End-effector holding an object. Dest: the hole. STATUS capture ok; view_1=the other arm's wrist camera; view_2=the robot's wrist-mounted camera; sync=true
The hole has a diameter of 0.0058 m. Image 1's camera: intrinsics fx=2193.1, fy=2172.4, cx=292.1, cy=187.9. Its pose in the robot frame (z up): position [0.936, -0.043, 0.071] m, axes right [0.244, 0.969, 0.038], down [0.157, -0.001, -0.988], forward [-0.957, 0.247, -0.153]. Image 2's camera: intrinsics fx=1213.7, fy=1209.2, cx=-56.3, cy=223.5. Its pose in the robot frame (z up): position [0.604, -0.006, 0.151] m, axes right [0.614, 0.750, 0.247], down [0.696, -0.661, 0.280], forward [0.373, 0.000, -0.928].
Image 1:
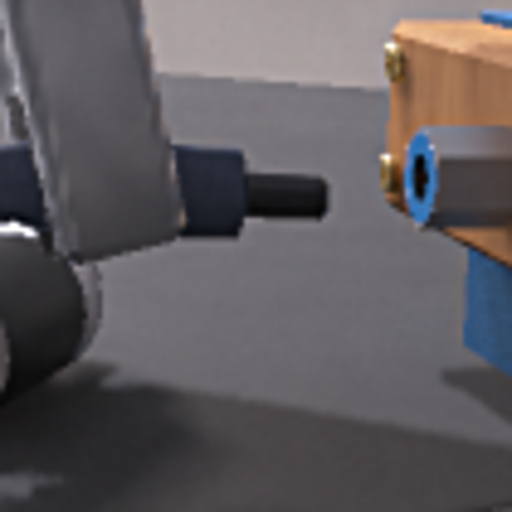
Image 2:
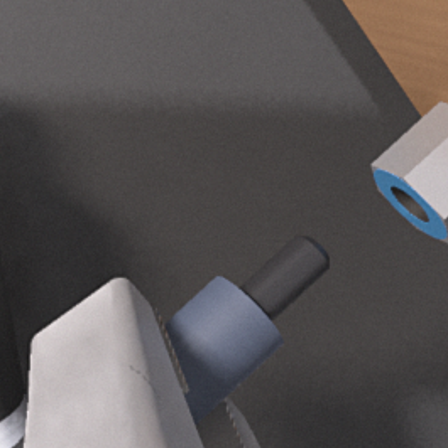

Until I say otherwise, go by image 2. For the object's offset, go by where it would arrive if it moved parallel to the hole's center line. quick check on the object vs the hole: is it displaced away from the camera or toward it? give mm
away from the camera, 1.1 mm
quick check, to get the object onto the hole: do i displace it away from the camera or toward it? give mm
toward the camera, 1.1 mm
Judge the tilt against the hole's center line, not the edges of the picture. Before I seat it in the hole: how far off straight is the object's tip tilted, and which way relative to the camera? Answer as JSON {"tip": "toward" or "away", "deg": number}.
{"tip": "away", "deg": 3}
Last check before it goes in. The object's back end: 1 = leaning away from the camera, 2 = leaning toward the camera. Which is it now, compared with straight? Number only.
2
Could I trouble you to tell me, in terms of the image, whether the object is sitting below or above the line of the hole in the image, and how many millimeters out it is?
Above, 3.5 mm
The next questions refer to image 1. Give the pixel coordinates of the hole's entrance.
(420, 177)
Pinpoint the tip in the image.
(325, 198)
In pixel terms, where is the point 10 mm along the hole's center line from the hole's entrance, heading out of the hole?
(340, 177)
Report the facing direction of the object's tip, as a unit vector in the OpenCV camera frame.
[0.97, 0.05, 0.25]
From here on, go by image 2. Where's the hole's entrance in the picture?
(410, 204)
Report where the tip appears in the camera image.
(317, 247)
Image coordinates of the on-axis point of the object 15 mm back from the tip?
(224, 333)
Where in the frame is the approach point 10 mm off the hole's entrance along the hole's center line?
(346, 262)
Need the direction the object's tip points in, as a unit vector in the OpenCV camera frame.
[0.74, -0.67, 0.05]
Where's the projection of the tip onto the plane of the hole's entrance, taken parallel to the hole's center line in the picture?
(386, 184)
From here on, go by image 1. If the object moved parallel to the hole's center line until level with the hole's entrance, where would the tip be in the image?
(413, 198)
